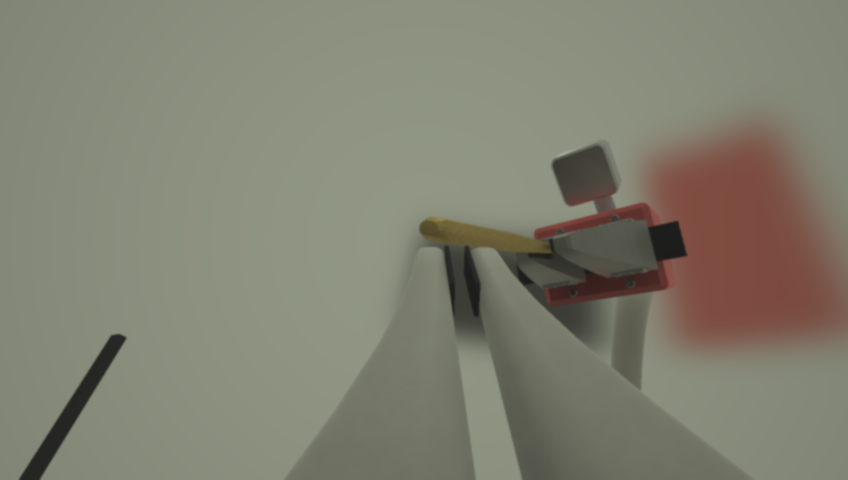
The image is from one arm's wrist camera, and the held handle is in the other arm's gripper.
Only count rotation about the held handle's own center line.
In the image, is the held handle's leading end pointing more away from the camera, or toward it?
Toward
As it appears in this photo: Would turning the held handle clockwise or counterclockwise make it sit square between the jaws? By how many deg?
Counterclockwise, 21 degrees
